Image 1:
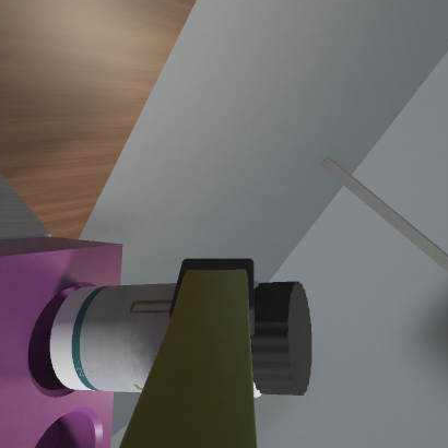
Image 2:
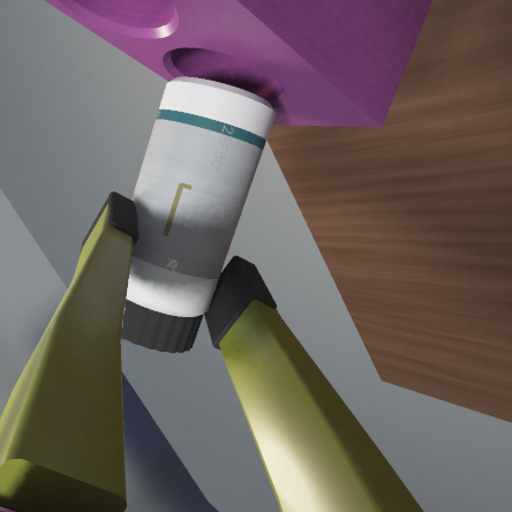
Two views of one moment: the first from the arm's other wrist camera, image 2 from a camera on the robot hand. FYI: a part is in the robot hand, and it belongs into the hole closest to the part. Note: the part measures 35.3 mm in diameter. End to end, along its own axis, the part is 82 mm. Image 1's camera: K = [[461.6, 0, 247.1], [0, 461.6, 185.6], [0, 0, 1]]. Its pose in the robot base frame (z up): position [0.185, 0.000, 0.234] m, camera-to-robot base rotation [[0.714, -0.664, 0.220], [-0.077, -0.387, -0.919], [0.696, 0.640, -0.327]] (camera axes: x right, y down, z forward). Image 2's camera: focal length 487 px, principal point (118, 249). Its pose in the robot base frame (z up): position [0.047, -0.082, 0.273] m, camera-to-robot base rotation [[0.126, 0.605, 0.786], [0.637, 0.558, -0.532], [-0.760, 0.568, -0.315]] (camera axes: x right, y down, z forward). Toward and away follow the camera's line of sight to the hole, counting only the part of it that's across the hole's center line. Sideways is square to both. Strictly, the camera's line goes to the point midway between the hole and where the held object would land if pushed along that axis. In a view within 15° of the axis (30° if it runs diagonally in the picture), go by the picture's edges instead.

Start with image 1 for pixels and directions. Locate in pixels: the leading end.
(80, 336)

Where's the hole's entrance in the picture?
(73, 337)

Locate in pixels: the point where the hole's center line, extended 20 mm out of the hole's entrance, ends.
(117, 347)

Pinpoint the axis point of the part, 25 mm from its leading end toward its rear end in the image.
(140, 336)

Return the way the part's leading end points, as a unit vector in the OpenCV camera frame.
[-0.95, 0.10, 0.31]

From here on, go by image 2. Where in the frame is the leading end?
(222, 93)

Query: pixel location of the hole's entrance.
(223, 81)

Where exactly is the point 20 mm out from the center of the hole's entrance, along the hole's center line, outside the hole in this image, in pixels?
(199, 141)

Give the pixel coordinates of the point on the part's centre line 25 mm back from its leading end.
(197, 170)

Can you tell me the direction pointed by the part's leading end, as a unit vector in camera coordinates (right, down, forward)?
[0.28, -0.94, -0.18]

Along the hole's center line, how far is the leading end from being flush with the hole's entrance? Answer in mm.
3.5 mm

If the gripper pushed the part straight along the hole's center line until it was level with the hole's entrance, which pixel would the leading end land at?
(226, 82)

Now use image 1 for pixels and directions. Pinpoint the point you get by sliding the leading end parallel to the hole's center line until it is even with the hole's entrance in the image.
(73, 334)

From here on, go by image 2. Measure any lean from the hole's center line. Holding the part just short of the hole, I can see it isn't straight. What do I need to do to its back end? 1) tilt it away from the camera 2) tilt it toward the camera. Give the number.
2

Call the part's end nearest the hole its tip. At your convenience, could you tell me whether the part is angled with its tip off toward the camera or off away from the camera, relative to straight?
Toward

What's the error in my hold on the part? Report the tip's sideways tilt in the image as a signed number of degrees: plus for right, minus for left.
-3.5°

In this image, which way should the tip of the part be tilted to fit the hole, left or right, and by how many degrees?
Right, 3.5 degrees

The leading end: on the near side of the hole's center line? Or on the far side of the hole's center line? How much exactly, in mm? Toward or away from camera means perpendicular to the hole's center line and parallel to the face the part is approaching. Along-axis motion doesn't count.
far side, 0.5 mm

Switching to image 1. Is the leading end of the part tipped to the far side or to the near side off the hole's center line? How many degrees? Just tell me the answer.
near side, 1.1°
